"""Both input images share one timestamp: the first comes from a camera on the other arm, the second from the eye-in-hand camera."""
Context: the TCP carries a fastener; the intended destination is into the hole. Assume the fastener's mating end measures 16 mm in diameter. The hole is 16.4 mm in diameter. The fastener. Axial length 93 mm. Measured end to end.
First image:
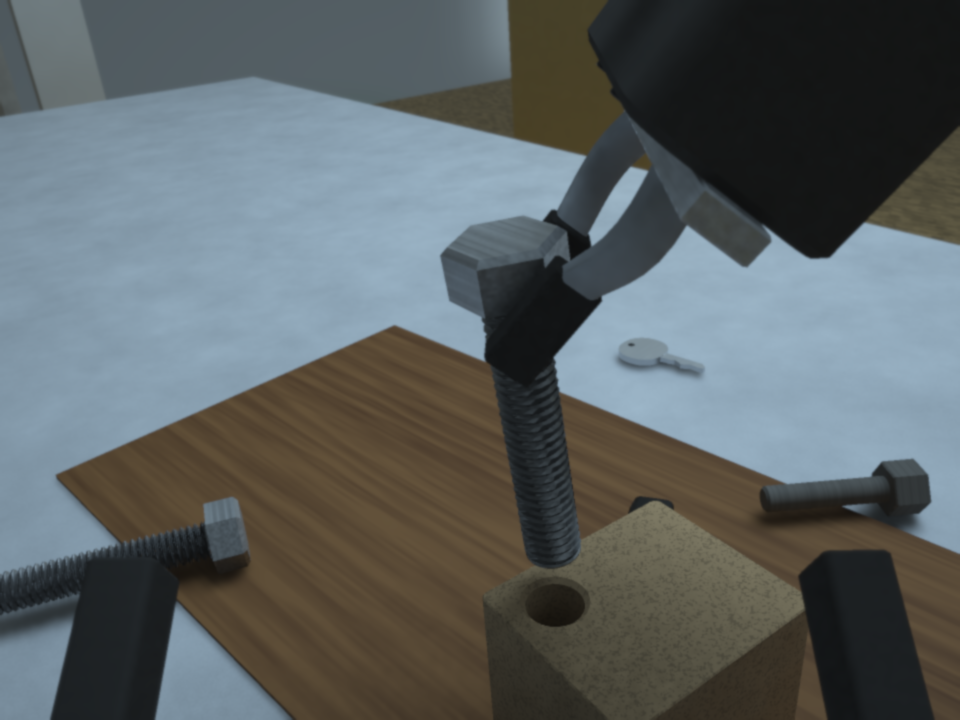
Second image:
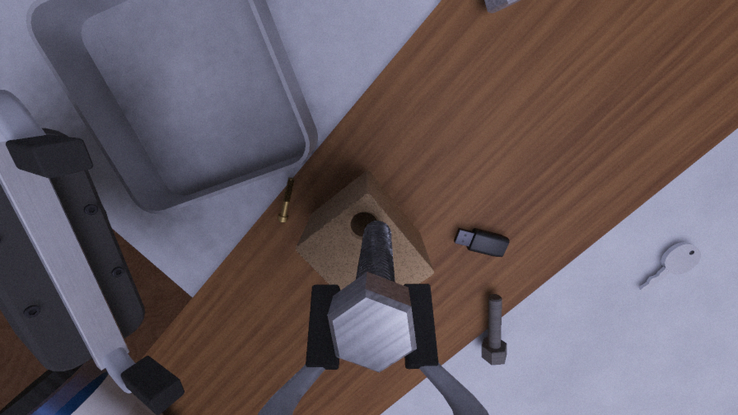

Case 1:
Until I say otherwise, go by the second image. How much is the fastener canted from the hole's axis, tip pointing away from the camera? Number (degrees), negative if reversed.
+5

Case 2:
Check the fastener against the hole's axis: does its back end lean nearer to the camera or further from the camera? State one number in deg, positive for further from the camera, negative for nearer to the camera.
-5

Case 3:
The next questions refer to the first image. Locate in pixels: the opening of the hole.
[554, 600]

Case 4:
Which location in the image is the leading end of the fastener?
[553, 550]

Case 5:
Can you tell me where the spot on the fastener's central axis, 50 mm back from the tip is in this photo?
[528, 398]

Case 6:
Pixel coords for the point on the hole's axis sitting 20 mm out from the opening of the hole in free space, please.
[552, 543]

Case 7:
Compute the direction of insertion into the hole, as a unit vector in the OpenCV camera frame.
[0.07, 0.89, 0.46]

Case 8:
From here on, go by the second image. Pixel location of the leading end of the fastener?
[377, 233]

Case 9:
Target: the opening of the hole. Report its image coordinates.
[364, 225]

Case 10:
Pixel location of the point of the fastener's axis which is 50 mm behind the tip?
[375, 271]

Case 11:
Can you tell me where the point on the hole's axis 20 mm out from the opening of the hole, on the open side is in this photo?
[363, 239]

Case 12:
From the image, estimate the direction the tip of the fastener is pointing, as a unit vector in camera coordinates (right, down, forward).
[0.05, -0.25, 0.97]

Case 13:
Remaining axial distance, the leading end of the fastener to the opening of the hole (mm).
11.1 mm

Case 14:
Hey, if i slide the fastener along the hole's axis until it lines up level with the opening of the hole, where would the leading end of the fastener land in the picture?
[377, 225]

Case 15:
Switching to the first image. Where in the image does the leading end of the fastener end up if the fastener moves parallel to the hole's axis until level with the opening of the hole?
[554, 580]
